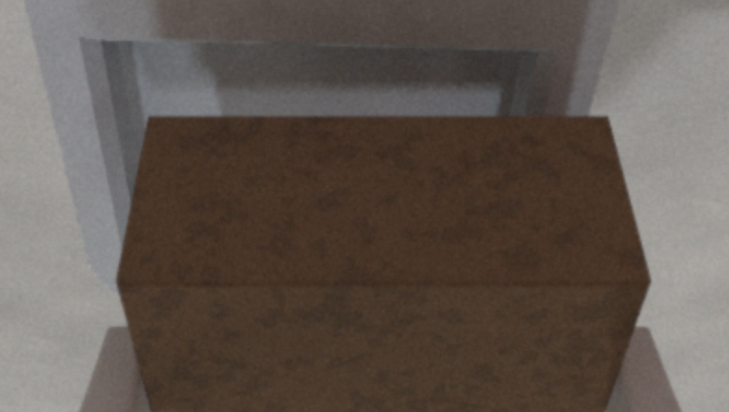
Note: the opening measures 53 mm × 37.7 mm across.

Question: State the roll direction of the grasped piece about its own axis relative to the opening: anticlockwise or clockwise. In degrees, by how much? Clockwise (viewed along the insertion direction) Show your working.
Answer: Across its leading end, its midline runs from (169,223) to (579,223)
Matched to the opening, that would run from (169,218) to (578,228)
So it's rolled about 2° anticlockwise
=> 2 degrees anticlockwise
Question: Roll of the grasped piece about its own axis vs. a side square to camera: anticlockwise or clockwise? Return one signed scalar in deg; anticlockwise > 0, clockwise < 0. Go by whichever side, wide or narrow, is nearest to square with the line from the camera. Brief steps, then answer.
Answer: Across its leading end, its midline runs from (169,223) to (579,223)
Square to the camera, that would run from (171,228) to (581,218)
So it's rolled about 2° clockwise
=> -2
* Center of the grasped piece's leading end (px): (374,223)
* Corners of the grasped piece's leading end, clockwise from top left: (148,113), (607,113), (557,312), (187,312)
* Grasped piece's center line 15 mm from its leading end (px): (377,317)
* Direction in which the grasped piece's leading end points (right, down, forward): [0.00, -0.74, 0.67]
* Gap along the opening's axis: 9.7 mm
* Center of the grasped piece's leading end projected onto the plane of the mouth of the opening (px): (373,170)
